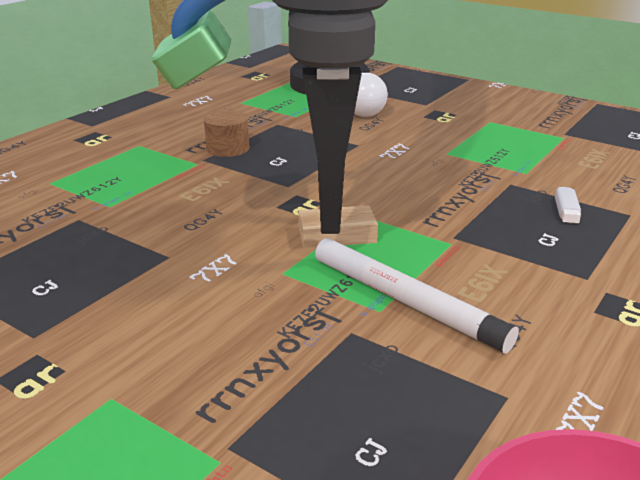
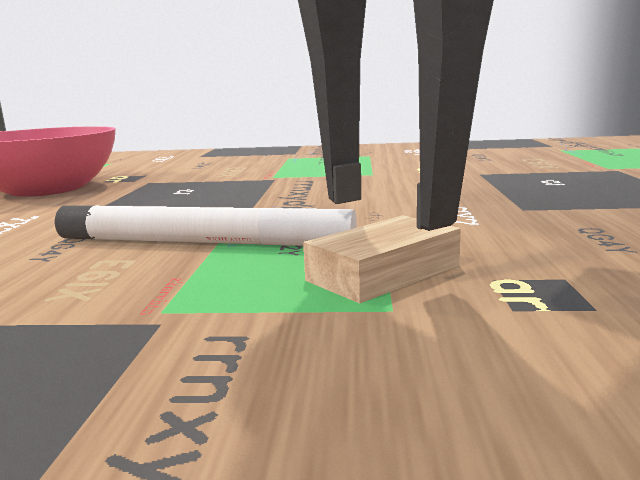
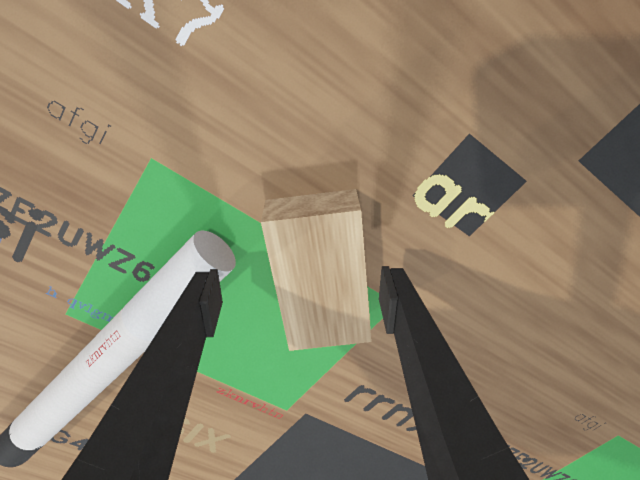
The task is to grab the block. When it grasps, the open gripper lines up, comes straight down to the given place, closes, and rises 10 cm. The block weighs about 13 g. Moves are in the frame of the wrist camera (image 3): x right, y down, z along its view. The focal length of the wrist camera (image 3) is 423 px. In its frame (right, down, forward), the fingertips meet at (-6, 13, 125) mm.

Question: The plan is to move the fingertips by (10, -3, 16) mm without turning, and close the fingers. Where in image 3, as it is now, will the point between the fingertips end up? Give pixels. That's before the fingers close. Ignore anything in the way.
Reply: (333, 271)

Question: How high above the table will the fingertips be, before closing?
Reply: 6 mm

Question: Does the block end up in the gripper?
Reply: Yes.
